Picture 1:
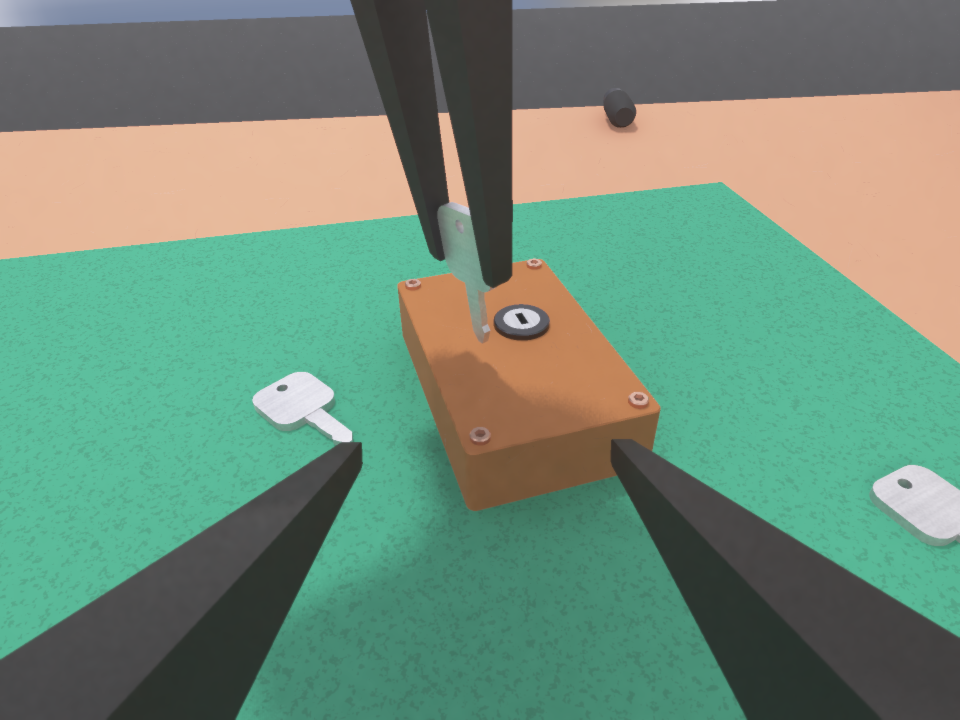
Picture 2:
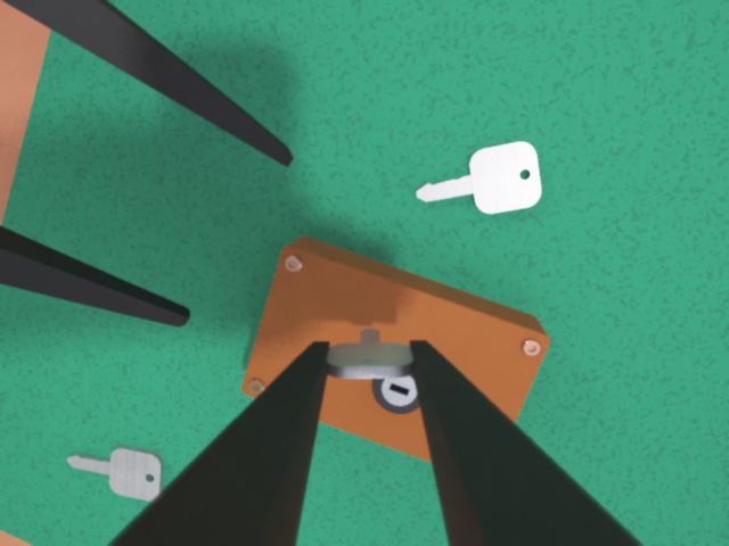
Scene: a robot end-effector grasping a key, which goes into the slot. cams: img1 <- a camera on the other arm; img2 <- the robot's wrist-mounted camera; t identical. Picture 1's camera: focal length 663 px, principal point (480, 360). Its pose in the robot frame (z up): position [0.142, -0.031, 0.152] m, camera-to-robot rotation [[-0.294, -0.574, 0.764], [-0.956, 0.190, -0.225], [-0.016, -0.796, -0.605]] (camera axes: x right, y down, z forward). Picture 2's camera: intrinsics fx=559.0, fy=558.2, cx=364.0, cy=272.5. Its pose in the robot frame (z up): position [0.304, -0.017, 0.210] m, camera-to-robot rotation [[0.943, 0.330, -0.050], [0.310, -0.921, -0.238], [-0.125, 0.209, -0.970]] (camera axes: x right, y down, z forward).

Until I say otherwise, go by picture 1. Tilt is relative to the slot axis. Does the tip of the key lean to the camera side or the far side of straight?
It leans to the camera side, by 3.0°.
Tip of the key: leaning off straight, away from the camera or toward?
Toward
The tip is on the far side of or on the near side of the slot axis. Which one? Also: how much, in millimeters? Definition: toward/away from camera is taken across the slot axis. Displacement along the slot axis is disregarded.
near side, 21.8 mm
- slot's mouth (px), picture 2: (399, 389)
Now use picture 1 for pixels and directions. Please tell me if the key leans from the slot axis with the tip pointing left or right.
right
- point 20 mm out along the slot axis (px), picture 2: (395, 415)
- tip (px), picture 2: (369, 331)
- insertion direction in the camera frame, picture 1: [0.02, 0.80, 0.60]
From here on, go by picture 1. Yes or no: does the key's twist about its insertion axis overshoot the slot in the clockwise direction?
No
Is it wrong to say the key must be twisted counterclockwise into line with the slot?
Yes
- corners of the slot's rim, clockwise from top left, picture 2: (391, 382), (409, 389), (407, 396), (388, 389)
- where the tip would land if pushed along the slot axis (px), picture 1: (483, 356)
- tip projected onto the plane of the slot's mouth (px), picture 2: (371, 325)
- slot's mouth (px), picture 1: (521, 318)
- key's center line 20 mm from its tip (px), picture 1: (474, 284)
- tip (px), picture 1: (483, 341)
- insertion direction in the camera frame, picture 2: [0.12, -0.21, 0.97]
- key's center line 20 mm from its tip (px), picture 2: (369, 347)
